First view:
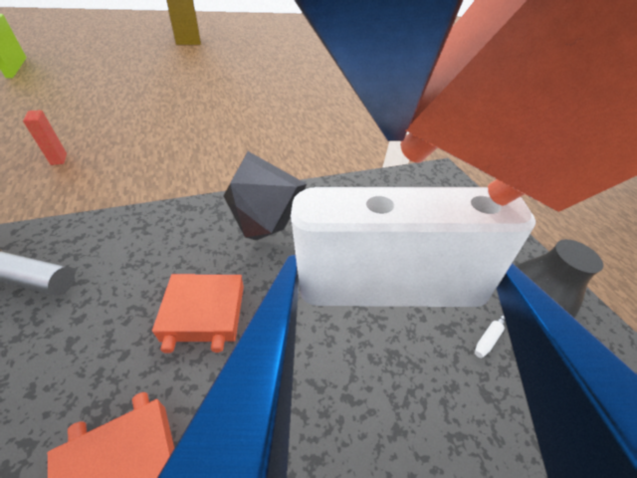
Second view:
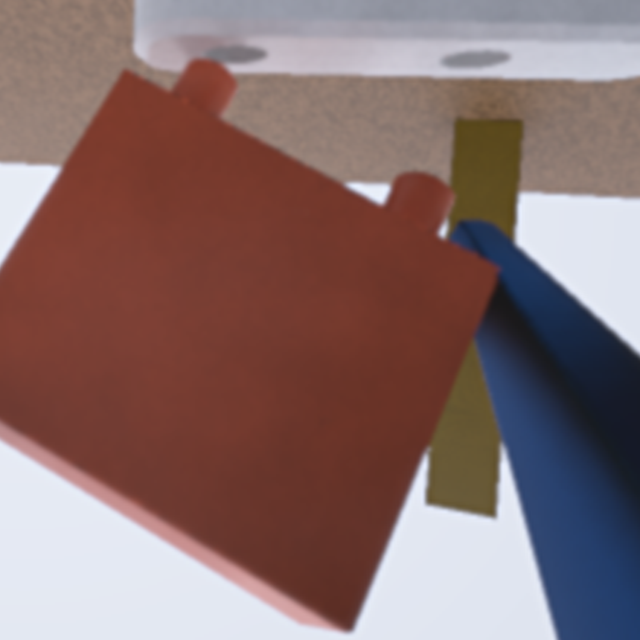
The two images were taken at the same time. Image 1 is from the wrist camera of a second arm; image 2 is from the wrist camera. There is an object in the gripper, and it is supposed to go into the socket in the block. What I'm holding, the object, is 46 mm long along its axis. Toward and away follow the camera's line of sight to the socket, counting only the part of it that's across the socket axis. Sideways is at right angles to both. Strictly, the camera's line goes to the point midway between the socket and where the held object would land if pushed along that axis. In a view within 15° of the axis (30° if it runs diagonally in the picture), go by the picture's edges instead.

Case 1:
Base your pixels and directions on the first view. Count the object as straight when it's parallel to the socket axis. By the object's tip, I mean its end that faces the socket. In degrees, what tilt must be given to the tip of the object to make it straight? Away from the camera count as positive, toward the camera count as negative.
-4°

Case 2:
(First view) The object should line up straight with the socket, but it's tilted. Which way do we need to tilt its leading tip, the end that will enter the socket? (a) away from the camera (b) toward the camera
b

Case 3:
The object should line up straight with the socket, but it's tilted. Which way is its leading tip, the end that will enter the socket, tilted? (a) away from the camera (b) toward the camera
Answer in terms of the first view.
a

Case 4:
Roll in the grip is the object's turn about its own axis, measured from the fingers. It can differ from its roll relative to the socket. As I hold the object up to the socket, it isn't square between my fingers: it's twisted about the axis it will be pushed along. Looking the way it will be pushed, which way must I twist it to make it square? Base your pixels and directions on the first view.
Counterclockwise

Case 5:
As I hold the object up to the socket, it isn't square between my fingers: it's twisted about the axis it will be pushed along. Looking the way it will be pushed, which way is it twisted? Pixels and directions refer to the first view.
Clockwise

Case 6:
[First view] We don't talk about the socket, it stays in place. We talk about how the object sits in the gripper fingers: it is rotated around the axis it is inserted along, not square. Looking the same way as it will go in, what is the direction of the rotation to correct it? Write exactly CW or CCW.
CCW

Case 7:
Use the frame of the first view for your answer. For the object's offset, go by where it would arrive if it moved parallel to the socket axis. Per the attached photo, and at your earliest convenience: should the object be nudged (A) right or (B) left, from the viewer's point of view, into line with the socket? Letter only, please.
B

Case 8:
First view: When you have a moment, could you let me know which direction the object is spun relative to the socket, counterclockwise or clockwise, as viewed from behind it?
Clockwise

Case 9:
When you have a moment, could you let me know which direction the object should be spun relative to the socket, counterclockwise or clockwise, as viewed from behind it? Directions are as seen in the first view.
Counterclockwise

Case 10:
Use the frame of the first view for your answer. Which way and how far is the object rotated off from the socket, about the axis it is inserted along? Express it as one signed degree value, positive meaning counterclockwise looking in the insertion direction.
-3°

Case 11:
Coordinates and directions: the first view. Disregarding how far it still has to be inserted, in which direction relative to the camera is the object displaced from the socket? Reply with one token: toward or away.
away

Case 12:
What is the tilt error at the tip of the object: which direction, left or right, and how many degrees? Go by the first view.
Left, 31°

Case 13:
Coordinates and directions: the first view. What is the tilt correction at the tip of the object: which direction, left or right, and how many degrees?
Right, 31°

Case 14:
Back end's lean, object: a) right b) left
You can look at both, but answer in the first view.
a
